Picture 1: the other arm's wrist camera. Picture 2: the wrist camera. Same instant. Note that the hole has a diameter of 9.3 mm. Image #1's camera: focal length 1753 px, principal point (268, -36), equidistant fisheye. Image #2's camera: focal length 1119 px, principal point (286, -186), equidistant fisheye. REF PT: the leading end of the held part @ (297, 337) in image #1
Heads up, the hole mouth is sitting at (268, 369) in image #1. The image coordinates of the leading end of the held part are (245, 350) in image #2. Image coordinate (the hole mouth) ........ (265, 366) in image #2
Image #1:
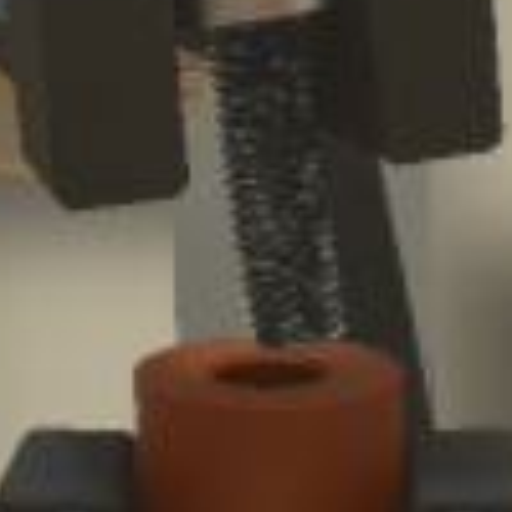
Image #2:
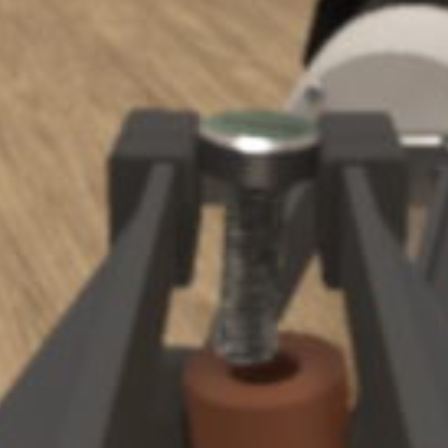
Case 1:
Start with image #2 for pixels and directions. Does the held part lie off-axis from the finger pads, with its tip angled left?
Yes
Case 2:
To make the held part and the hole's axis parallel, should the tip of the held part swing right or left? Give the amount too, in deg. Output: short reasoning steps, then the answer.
Tip at (245, 350)
30 mm back along its center line: (259, 140)
If it were straight, that would be at (223, 140)
The difference has a component of 35.4 px right
At about 8.06 px/mm, that's 35.4 / 8.06 = 4.4 mm
Its back end leans asin(4.4 / 30) = 8° that way, so its tip points left
Answer: Right, 8°
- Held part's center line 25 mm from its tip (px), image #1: (252, 30)
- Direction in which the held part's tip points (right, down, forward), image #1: [0.14, 0.99, 0.08]
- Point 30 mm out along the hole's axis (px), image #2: (244, 158)
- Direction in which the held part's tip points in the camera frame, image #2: [-0.07, 1.00, 0.02]
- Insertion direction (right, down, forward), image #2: [0.08, 1.00, 0.02]
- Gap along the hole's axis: 2.6 mm
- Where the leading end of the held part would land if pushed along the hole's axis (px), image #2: (247, 367)
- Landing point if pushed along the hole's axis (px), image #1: (297, 368)
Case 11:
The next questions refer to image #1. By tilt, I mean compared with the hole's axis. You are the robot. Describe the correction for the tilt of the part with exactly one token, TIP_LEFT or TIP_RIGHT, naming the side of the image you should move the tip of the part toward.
TIP_LEFT
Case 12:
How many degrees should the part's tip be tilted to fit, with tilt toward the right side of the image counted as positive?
-8°
